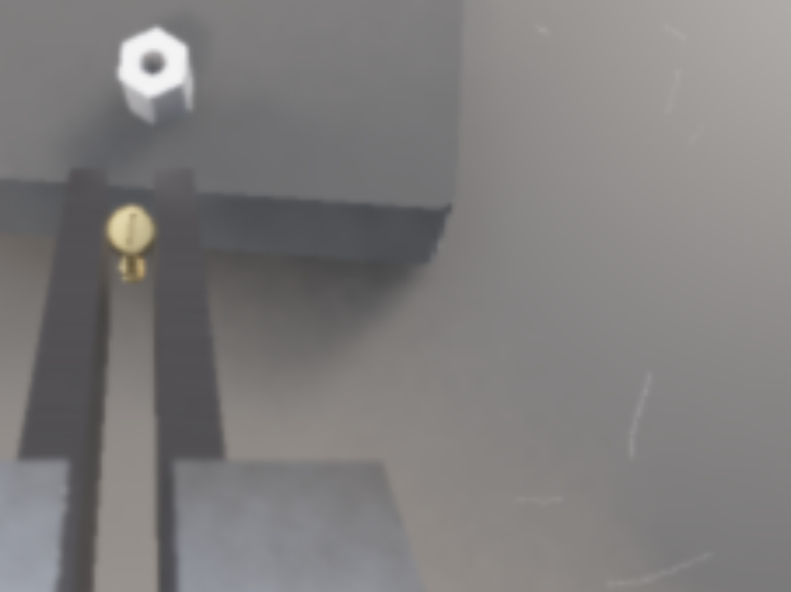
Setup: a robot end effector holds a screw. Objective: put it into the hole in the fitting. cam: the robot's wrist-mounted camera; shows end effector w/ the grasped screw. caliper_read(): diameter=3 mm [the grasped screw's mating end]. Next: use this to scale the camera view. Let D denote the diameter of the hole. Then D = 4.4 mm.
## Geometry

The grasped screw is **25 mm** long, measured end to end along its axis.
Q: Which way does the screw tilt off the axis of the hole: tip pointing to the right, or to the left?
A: left
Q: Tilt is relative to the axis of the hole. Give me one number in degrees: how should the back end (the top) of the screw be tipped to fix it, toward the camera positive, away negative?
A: -4°
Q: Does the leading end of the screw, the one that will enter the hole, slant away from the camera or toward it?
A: away
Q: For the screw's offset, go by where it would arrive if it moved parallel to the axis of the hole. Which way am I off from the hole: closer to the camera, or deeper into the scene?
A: Closer to the camera.
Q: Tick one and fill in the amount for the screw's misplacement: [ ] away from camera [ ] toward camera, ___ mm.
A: Toward camera, 31.1 mm
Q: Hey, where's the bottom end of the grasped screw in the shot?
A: (132, 273)
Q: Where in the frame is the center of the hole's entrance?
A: (153, 62)
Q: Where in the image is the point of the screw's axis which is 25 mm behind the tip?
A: (131, 230)
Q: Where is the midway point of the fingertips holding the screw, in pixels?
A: (131, 246)
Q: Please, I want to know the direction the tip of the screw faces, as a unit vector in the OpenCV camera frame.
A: [0.00, 0.29, 0.96]
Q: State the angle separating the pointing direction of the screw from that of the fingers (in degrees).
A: 32°
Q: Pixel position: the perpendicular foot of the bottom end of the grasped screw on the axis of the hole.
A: (148, 45)
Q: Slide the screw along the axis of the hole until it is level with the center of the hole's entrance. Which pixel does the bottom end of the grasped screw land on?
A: (137, 284)
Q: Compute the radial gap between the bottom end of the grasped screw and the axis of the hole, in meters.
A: 0.0334 m
